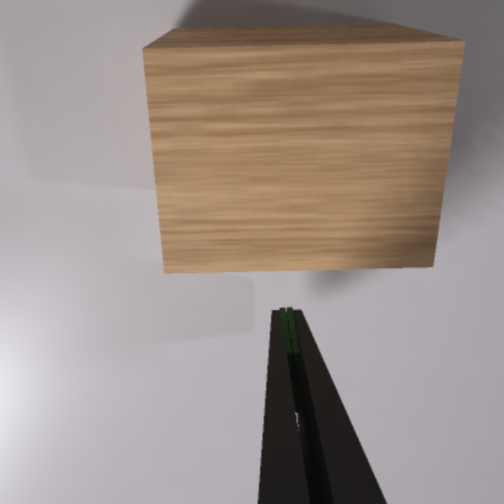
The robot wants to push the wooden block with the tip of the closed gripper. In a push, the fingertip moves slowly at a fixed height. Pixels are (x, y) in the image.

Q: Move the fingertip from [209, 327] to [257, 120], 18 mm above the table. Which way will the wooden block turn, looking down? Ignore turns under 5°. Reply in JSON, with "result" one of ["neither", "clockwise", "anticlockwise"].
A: {"result": "clockwise"}
